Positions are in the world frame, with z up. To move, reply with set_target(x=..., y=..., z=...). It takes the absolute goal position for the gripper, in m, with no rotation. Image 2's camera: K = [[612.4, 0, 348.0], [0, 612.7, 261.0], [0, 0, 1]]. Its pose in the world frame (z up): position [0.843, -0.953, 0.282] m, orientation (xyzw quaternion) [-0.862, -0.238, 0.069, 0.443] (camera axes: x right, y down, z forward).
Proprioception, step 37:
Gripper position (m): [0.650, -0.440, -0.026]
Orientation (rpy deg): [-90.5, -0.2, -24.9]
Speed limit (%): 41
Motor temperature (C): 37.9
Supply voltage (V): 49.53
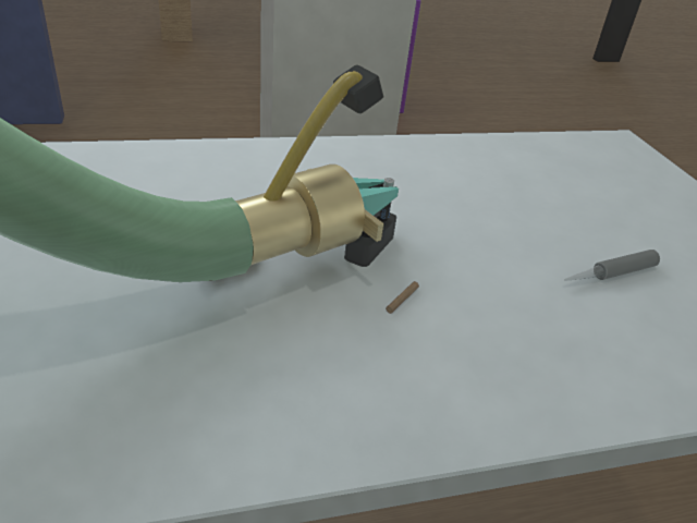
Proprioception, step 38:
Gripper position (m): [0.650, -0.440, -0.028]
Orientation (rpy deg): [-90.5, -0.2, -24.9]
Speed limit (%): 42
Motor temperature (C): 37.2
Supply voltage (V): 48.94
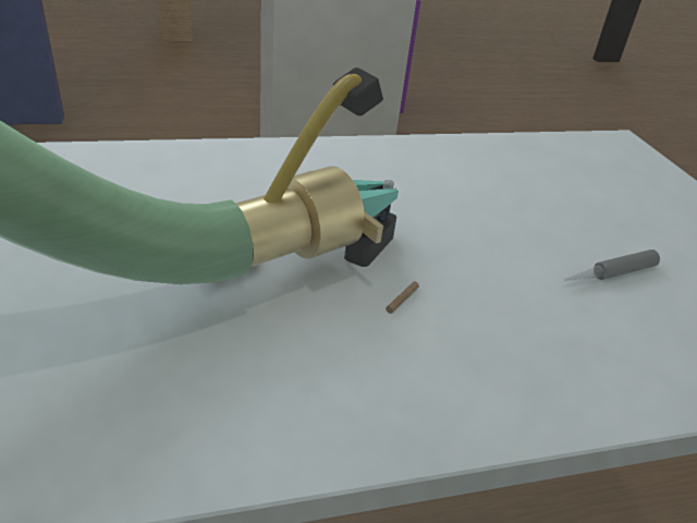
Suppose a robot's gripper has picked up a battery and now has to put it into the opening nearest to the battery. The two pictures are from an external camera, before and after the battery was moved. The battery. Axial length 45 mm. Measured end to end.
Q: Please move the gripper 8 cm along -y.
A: set_target(x=0.650, y=-0.520, z=-0.028)
